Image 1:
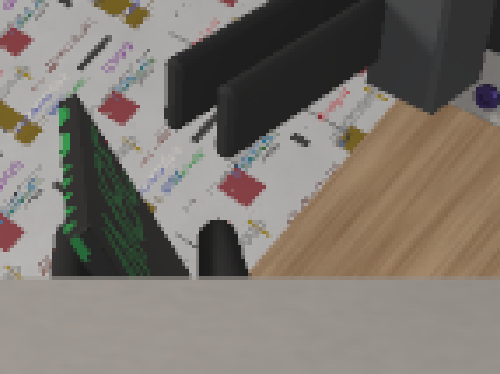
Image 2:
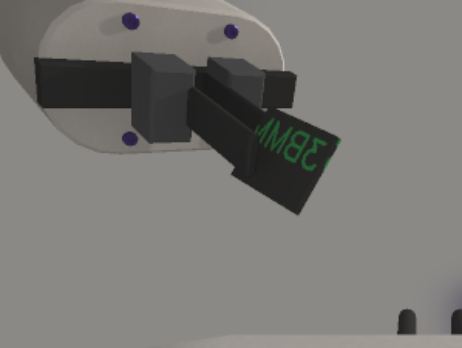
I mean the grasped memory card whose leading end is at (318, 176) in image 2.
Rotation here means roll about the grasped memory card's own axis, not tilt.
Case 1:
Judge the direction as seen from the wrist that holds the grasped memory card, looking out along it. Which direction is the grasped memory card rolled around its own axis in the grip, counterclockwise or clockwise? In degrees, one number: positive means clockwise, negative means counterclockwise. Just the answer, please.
-30
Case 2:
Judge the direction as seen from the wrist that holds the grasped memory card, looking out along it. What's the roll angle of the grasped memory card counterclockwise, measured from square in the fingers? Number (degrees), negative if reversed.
30
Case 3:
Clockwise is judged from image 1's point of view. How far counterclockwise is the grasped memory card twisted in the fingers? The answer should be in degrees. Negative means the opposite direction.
30
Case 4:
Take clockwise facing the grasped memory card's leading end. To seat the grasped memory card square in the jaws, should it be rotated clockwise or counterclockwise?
Counterclockwise
